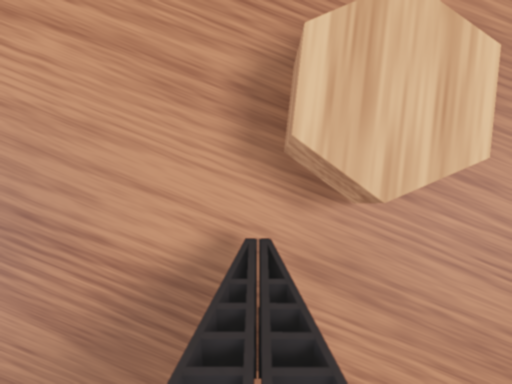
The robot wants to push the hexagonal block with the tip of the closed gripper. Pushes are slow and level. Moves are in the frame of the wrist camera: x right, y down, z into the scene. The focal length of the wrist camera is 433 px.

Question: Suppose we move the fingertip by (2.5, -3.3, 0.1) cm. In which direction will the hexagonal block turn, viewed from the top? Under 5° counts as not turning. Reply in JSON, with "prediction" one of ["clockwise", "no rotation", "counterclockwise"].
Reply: {"prediction": "no rotation"}

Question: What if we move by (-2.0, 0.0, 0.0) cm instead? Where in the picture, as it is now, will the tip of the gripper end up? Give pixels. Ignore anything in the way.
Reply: (187, 262)
